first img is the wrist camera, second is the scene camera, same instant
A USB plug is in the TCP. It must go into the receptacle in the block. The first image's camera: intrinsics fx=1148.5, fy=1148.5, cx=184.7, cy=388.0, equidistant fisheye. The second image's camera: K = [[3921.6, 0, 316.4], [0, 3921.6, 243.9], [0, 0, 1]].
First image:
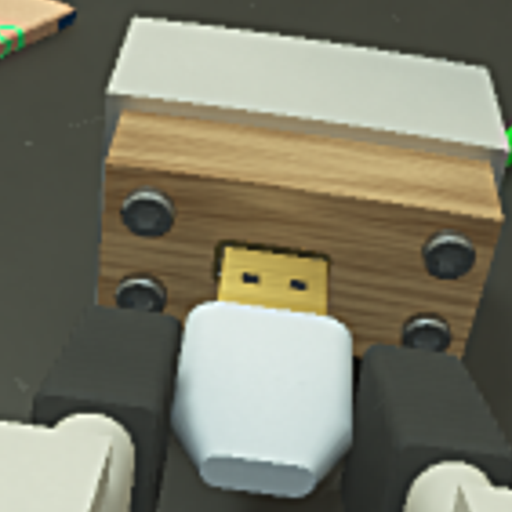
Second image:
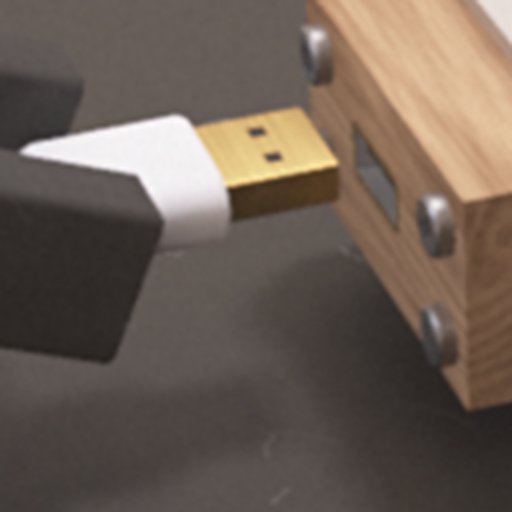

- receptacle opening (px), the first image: x=271, y=268
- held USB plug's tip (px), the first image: x=273, y=268
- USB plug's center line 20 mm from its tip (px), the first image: x=265, y=381
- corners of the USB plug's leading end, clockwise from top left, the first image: x=224, y=245, x=328, y=260, x=322, y=291, x=220, y=277
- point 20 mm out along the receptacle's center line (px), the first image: x=263, y=375
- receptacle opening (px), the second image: x=375, y=176
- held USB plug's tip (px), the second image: x=321, y=153
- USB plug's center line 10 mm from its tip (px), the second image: x=224, y=172
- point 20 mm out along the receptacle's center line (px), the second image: x=184, y=215
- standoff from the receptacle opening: 5.6 mm
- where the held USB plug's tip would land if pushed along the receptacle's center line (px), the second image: x=374, y=142
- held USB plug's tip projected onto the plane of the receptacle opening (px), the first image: x=275, y=241
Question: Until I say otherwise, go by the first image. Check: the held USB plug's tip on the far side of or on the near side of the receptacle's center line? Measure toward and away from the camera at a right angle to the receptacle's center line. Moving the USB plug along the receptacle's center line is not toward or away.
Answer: near side
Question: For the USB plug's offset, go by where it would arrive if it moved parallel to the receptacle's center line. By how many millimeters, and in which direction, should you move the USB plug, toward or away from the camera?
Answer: 3.9 mm away from the camera
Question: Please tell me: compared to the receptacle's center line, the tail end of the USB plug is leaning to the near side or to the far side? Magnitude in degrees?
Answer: 0.0°
